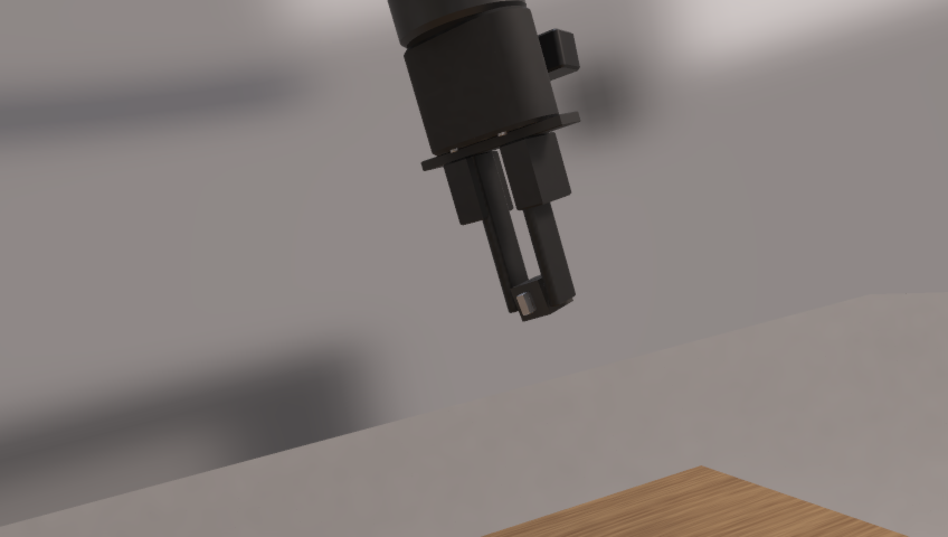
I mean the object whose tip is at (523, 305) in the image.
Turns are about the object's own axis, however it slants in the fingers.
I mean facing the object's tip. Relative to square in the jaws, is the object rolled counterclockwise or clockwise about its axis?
counterclockwise

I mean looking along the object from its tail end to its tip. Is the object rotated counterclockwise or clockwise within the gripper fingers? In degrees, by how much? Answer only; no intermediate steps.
clockwise, 6.0°
